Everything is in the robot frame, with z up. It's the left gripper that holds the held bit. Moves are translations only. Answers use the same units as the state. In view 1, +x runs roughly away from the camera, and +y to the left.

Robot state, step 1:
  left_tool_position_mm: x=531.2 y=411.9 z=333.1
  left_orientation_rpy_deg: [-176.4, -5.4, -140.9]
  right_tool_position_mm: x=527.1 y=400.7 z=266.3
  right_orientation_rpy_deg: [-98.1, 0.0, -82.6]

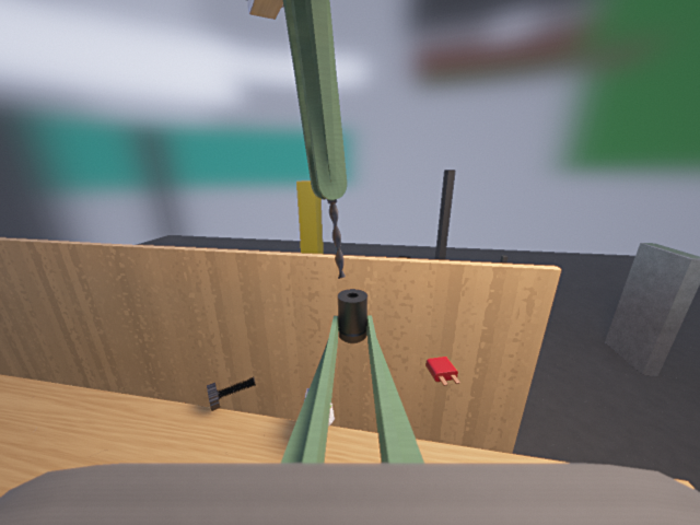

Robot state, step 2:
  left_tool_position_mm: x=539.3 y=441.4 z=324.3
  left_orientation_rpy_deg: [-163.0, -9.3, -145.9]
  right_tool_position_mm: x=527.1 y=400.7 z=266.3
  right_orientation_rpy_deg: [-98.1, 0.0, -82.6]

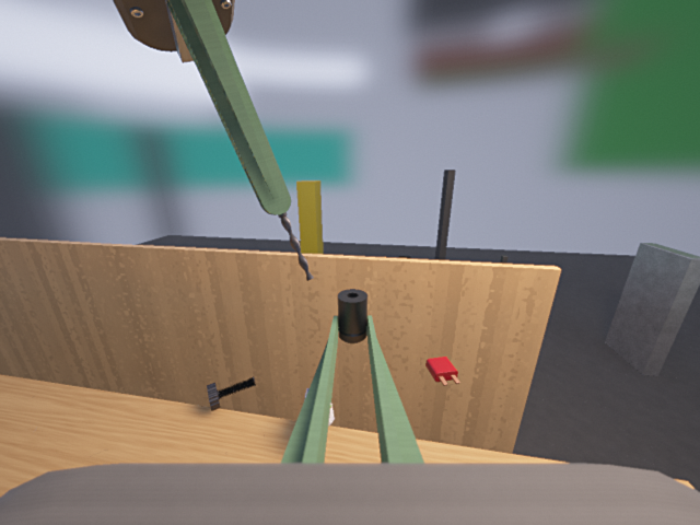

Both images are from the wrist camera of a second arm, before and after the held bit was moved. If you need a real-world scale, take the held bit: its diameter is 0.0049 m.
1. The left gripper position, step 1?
x=531.2 y=411.9 z=333.1

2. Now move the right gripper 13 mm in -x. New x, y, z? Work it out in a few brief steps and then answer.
Now at x=527.1 y=400.7 z=266.3
Move by x=-13.0 y=0.0 z=0.0
x: 527.1 - 13.0 = 514.1
y: 400.7 + 0.0 = 400.7
z: 266.3 + 0.0 = 266.3
Answer: x=514.1 y=400.7 z=266.3
